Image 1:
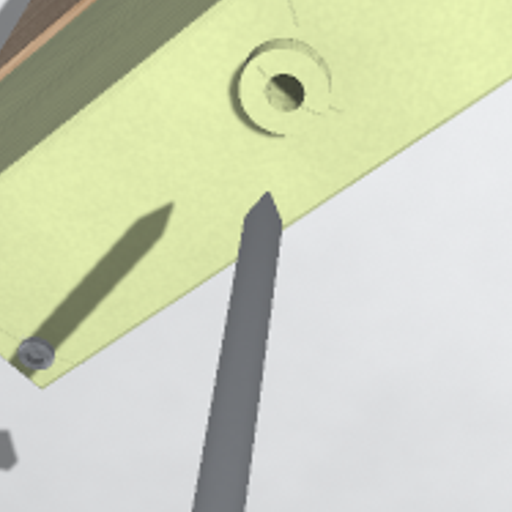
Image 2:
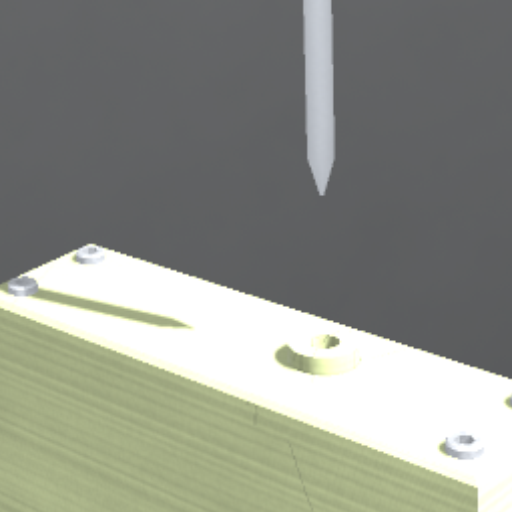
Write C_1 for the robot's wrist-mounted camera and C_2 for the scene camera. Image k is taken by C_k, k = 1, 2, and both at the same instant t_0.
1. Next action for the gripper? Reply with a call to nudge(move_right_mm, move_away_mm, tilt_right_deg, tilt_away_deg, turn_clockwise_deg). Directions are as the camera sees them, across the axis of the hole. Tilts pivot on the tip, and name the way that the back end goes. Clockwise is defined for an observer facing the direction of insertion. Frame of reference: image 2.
nudge(-0.1, 0.0, 0, 0, 0)
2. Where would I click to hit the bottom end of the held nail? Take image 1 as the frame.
(267, 193)
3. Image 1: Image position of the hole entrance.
(284, 93)
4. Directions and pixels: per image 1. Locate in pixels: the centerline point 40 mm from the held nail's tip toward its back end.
(224, 473)
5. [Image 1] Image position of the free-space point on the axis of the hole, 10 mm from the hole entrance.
(277, 135)
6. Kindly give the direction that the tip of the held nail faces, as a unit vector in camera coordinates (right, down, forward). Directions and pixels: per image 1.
[0.00, -0.69, 0.73]
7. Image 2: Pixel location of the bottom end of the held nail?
(321, 194)
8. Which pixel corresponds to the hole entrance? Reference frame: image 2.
(324, 341)
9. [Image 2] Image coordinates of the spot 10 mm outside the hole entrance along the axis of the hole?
(322, 277)
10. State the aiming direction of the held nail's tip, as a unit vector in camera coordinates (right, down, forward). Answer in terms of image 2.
[0.07, 0.94, 0.34]
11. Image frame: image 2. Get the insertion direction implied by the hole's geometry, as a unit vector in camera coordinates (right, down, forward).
[0.07, 0.94, 0.33]
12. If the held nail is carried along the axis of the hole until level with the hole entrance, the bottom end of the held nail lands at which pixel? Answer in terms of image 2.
(325, 341)
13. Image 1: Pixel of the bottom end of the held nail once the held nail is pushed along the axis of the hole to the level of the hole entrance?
(285, 91)
